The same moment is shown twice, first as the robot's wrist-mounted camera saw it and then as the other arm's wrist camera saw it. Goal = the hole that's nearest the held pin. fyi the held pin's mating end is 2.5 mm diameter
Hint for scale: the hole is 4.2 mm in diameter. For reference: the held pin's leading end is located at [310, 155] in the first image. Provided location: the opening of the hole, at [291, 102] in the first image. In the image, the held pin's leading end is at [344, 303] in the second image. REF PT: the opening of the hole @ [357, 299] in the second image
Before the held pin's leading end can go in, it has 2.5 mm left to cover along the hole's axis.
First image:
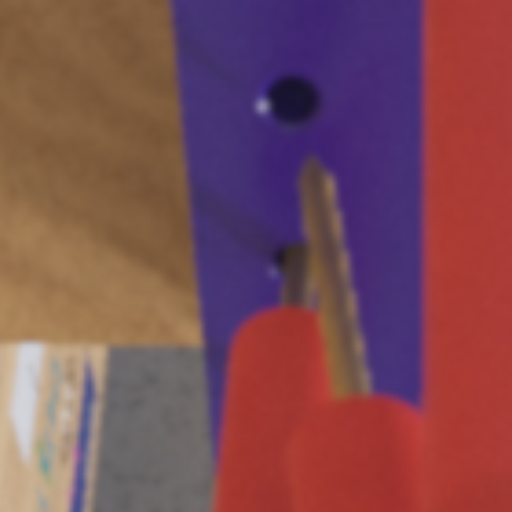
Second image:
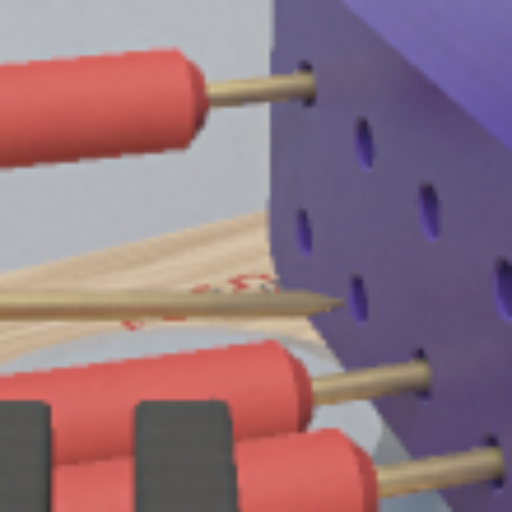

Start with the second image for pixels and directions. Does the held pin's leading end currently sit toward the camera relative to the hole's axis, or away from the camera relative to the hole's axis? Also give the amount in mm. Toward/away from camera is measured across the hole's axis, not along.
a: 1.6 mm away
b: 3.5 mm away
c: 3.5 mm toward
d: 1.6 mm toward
c

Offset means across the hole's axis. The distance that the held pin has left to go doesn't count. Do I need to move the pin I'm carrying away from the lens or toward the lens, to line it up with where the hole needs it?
I need to move it away from the lens.

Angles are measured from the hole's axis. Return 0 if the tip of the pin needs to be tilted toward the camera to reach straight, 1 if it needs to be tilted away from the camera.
0

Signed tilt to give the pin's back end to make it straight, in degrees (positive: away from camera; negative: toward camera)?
+3°

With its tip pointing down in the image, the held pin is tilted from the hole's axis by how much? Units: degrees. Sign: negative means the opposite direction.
+7

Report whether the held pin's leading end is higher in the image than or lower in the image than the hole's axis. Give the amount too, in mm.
0.2 mm lower

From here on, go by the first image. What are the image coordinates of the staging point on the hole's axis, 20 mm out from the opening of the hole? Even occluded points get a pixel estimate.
[277, 249]

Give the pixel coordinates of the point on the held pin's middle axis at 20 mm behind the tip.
[336, 306]

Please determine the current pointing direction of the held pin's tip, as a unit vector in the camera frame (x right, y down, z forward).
[-0.17, -0.68, 0.71]

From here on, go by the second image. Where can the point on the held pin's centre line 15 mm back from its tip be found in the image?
[181, 305]

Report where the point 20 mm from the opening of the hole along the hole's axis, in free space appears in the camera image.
[141, 328]

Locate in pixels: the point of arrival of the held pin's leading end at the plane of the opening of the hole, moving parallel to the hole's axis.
[371, 299]

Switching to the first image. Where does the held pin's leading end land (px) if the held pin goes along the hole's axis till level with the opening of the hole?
[311, 138]
